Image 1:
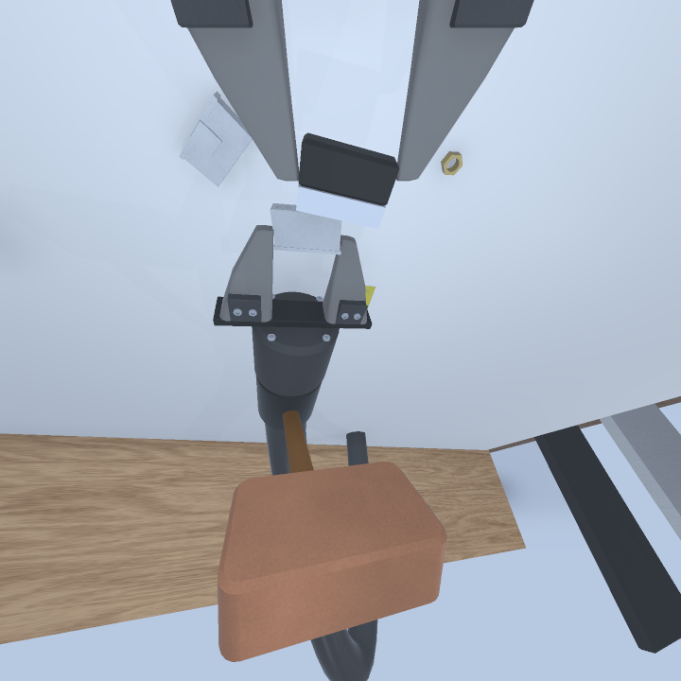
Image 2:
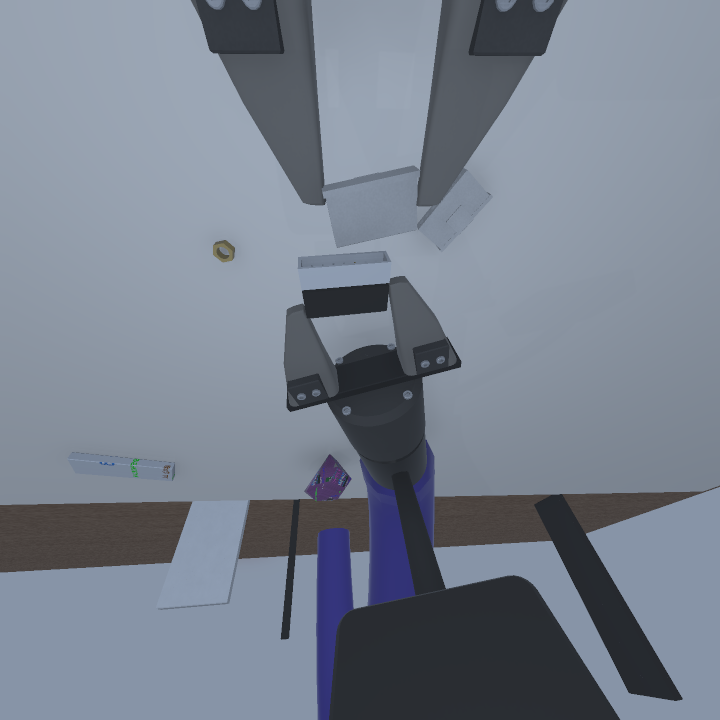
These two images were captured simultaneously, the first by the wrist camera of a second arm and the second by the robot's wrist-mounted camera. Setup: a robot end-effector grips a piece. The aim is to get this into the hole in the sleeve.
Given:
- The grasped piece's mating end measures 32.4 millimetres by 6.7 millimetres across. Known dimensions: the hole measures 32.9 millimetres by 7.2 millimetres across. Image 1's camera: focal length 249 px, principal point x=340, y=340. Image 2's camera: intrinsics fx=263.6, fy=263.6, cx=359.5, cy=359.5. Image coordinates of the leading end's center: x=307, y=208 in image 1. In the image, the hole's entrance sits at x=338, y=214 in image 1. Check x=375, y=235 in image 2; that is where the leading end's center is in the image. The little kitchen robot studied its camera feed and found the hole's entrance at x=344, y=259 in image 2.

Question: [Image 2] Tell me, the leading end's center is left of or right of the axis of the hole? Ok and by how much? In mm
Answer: 12.2 mm right

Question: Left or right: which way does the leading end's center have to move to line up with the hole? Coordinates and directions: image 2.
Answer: Left

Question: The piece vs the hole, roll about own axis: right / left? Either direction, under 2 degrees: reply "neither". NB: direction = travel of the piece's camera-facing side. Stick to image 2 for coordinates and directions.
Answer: neither

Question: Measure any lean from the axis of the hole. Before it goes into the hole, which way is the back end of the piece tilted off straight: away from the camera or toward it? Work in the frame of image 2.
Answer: The back end is tilted 1.7° toward the camera.

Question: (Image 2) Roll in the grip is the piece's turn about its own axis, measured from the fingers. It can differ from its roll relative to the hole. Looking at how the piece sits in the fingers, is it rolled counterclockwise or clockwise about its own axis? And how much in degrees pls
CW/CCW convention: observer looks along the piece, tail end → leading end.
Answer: 10.7 degrees counterclockwise

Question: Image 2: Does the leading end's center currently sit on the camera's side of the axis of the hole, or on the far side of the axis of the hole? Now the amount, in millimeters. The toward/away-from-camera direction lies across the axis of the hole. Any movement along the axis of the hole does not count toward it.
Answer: 11.0 mm to the far side

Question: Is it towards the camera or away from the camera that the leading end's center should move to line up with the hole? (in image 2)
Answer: Towards
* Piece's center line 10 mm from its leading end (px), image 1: x=307, y=230
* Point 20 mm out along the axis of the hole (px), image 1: x=329, y=255
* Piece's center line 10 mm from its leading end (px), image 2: x=372, y=209
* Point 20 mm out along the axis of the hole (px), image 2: x=341, y=201
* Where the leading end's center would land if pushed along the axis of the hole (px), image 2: x=374, y=246
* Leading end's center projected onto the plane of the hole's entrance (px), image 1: x=308, y=198

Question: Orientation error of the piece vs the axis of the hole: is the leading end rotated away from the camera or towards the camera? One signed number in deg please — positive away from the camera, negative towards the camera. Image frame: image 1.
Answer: 0.1
